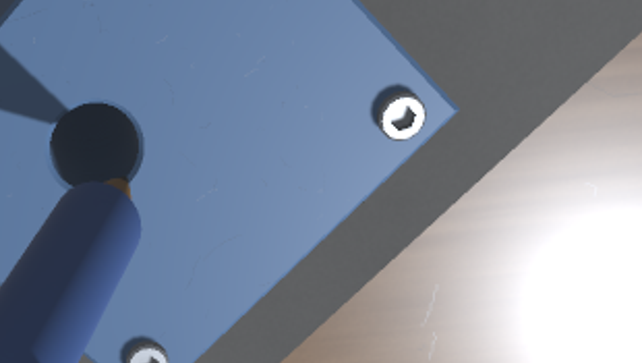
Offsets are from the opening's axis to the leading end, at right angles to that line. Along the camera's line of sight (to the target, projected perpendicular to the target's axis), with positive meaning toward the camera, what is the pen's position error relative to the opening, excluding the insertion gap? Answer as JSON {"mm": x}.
{"mm": -2.1}
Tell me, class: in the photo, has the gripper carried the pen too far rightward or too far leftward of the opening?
It has carried it too far rightward.
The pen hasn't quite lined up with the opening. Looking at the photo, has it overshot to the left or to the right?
It has overshot to the right.
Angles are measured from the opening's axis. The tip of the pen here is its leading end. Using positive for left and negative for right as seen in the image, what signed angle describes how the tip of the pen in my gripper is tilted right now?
-15°
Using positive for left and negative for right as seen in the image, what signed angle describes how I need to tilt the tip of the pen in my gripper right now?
15°
